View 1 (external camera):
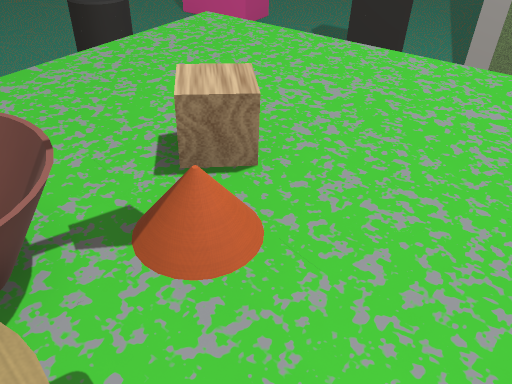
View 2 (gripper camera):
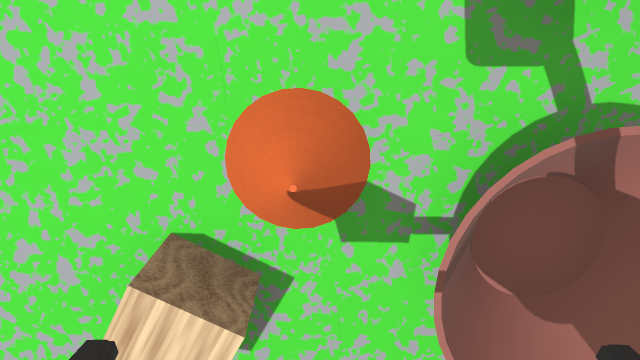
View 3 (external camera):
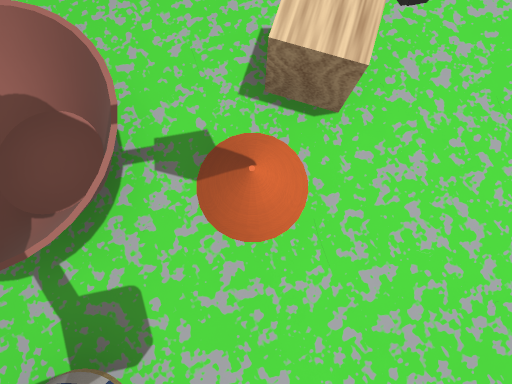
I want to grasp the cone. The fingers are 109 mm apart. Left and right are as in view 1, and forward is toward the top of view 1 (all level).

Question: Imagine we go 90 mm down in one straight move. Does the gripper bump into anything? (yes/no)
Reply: yes
